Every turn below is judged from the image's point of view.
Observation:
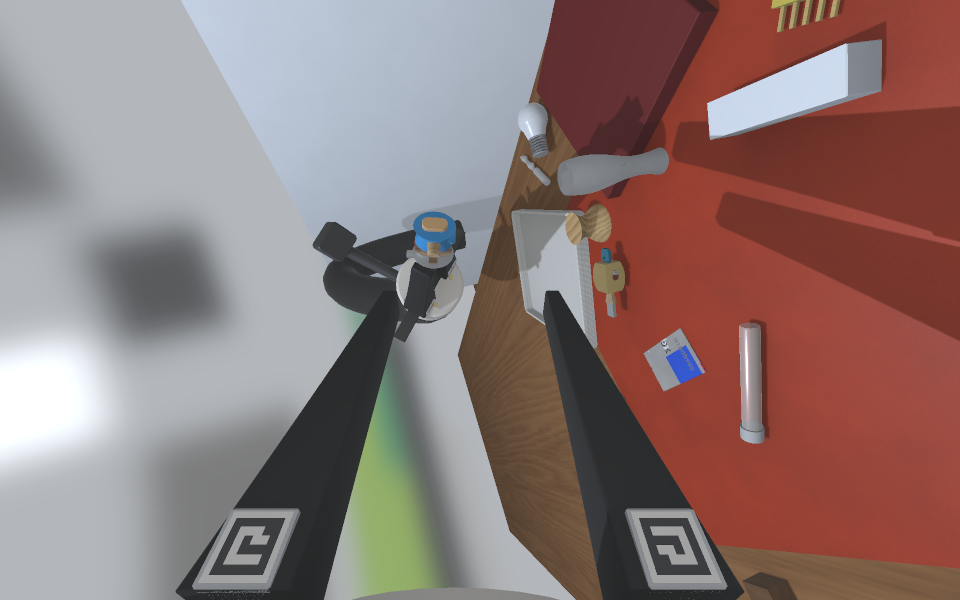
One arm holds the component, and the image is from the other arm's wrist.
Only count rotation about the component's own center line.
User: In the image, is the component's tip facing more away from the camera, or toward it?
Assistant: toward
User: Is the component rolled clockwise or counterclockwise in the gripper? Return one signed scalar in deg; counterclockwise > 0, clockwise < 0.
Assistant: 26
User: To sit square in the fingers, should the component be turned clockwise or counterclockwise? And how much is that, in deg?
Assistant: 26° clockwise
